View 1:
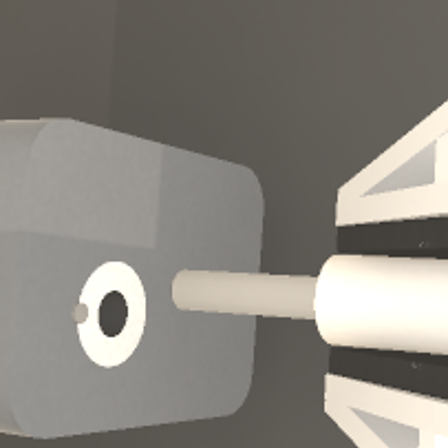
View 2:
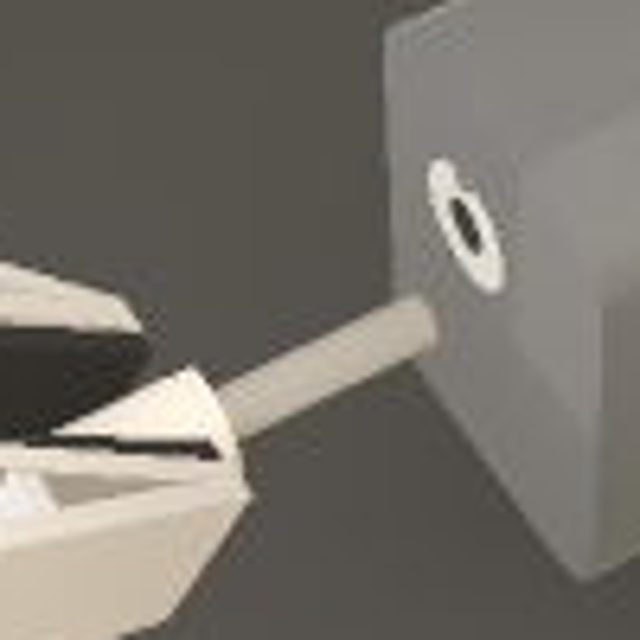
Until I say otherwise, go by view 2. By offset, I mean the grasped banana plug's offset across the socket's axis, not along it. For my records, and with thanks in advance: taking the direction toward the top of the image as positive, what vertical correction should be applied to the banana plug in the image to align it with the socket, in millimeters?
+4.8 mm

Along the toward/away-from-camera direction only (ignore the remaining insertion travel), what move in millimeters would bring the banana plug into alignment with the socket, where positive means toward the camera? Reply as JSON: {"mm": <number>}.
{"mm": 1.9}
